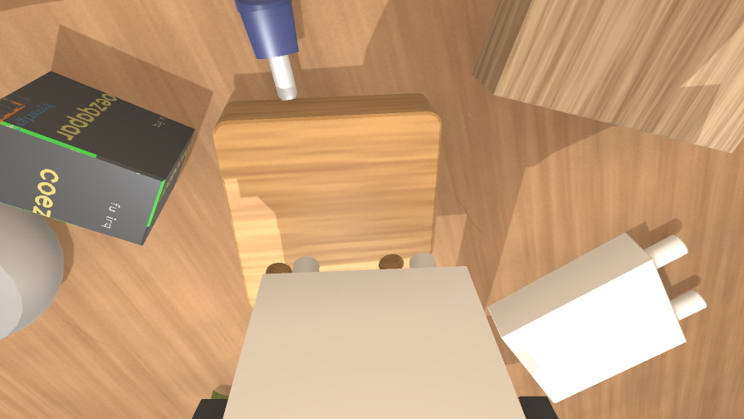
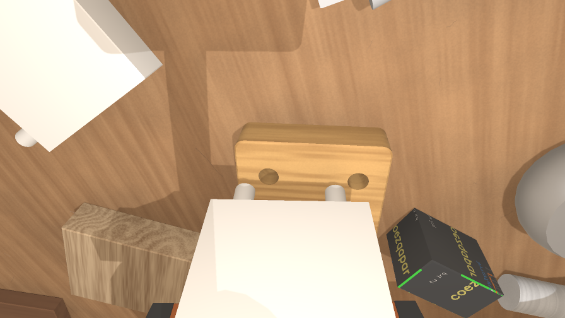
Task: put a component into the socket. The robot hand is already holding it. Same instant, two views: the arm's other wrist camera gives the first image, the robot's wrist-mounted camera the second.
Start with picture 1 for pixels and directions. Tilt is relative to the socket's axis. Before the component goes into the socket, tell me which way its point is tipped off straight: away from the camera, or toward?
Away

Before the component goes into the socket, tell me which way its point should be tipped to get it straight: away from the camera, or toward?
Toward

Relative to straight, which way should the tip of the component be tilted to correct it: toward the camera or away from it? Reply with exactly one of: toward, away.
toward

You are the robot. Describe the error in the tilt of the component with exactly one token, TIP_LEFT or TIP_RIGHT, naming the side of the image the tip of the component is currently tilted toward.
TIP_RIGHT

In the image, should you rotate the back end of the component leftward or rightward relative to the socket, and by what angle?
Rightward, 3°

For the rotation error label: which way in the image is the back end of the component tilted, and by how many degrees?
Left, 3°

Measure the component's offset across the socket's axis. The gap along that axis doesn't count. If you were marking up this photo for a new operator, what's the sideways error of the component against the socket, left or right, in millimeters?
Right, 10.1 mm

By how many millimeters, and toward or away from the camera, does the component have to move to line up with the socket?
3.8 mm away from the camera.

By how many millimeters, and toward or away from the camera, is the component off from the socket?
3.8 mm toward the camera.

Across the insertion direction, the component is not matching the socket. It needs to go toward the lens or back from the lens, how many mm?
Back from the lens, 3.8 mm.
